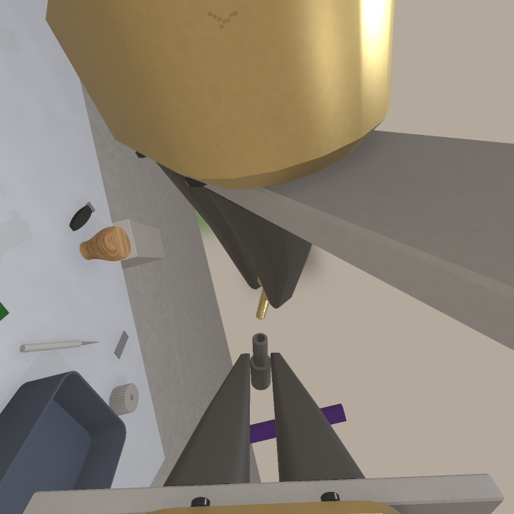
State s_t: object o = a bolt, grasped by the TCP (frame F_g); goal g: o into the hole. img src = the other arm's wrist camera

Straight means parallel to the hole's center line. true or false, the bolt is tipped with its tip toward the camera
false
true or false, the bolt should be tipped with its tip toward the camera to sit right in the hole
true
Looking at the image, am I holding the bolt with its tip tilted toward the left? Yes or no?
Yes
